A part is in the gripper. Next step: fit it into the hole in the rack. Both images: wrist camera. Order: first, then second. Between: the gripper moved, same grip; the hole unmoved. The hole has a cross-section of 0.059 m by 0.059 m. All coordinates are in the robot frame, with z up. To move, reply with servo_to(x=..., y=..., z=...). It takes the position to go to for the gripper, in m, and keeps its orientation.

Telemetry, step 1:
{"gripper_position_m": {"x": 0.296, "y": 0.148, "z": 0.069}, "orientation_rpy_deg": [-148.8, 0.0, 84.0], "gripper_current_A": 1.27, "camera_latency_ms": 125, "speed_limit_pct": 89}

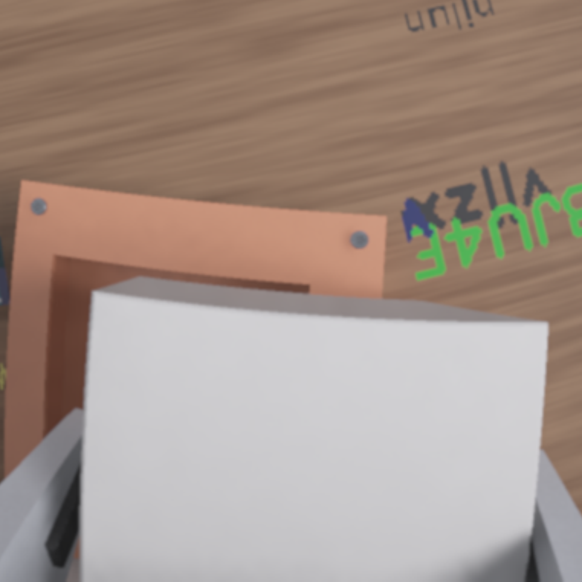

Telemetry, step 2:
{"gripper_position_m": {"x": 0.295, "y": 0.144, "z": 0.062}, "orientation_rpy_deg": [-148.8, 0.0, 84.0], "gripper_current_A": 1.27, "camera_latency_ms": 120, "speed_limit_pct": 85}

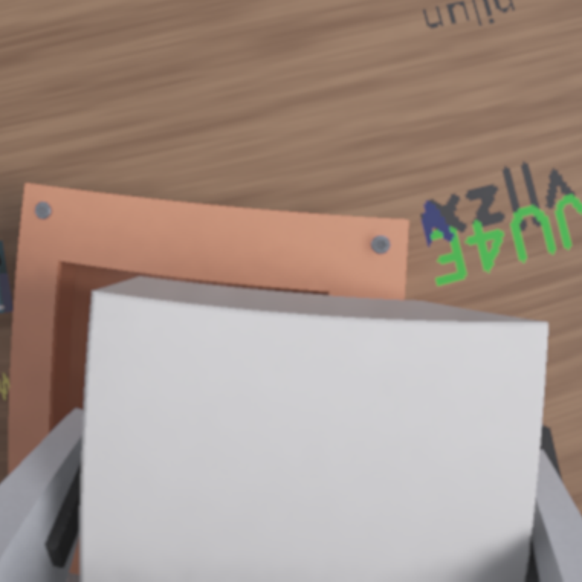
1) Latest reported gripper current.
1.27 A

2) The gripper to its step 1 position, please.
servo_to(x=0.296, y=0.148, z=0.069)
